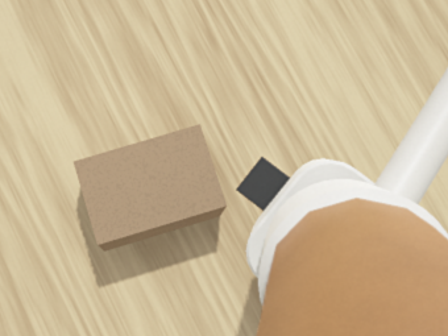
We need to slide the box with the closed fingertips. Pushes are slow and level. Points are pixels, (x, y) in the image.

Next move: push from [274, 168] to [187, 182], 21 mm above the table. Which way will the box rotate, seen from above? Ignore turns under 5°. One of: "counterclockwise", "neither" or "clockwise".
neither
